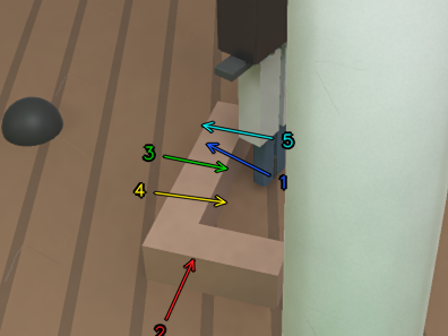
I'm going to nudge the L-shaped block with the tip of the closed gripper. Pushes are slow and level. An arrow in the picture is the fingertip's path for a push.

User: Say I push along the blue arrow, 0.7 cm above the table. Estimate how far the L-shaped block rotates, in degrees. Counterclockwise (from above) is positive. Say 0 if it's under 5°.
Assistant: 22

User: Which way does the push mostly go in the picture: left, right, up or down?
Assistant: left

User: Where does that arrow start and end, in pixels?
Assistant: From (269, 175) to (207, 144)
